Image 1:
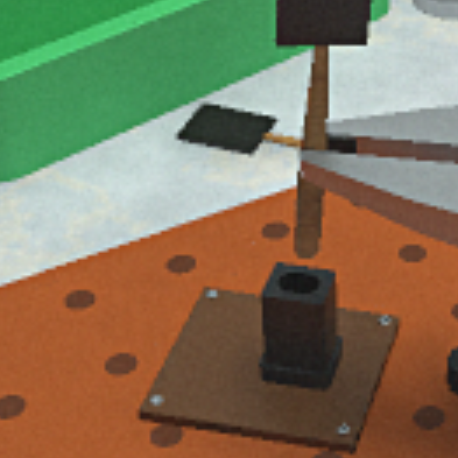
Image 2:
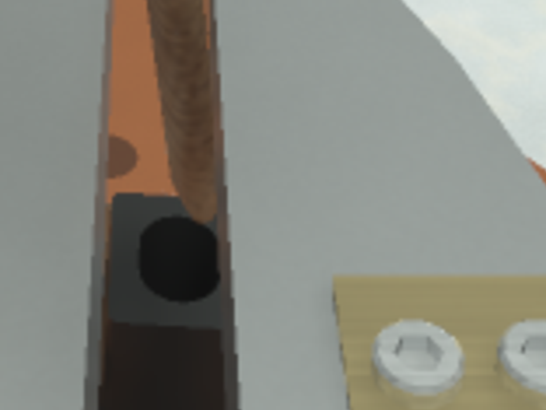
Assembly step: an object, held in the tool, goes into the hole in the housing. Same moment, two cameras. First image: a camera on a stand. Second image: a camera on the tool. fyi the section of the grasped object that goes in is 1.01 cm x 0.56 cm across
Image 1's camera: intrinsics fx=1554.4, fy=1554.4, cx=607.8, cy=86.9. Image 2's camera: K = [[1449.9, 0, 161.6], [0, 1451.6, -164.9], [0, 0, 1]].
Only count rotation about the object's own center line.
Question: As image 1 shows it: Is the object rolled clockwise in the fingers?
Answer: No
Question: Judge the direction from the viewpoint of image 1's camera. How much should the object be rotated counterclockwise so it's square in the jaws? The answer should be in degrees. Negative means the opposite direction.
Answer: -21.9
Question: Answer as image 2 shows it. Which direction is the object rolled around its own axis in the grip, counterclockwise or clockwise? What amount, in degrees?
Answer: 21.9° counterclockwise
